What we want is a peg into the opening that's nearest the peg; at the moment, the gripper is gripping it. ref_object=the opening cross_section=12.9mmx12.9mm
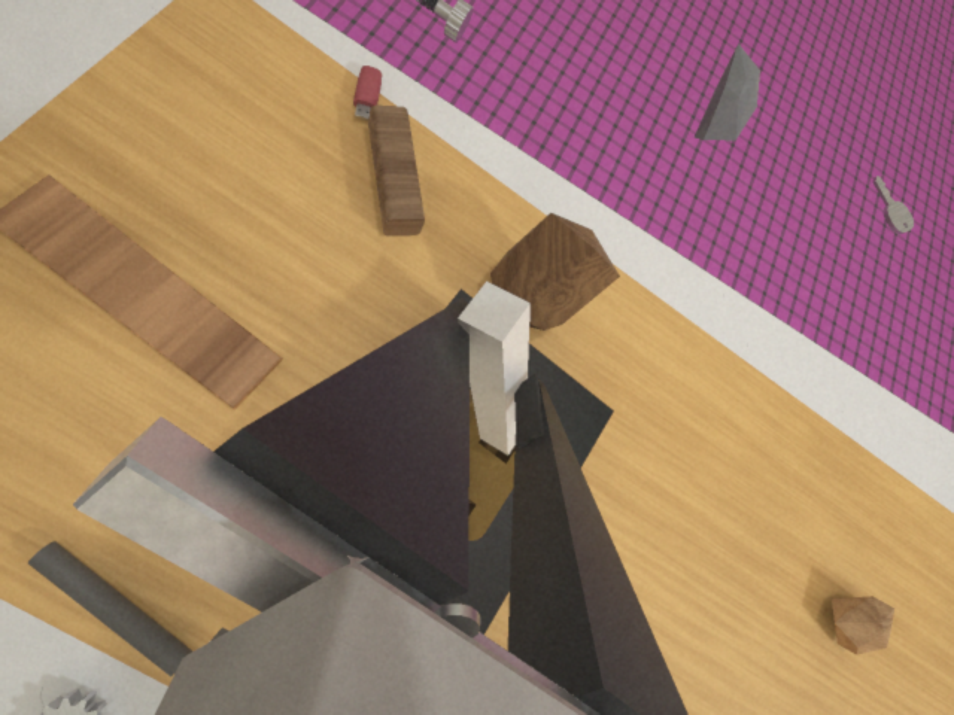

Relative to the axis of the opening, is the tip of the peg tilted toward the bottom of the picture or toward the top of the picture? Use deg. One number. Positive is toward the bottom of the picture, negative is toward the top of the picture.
19
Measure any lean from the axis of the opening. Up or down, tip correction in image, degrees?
Up 19°
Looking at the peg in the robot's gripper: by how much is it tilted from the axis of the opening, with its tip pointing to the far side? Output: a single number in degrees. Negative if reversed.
16
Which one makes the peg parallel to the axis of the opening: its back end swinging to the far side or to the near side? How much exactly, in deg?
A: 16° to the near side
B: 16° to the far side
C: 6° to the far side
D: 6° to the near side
B
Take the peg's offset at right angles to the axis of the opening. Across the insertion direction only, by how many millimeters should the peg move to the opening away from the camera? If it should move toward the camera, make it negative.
+2.4 mm
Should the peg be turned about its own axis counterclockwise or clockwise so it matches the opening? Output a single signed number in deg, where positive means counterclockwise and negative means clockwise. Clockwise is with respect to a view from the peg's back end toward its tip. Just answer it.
0
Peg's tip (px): (502, 433)
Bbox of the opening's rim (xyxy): [478, 414, 524, 464]
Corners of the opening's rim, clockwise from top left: (497, 414), (524, 435), (506, 464), (478, 442)
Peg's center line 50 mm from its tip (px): (498, 367)
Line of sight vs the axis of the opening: 20°
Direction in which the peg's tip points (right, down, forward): [0.06, 0.47, 0.88]
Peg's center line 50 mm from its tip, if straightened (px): (567, 416)
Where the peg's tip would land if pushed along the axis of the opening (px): (494, 435)
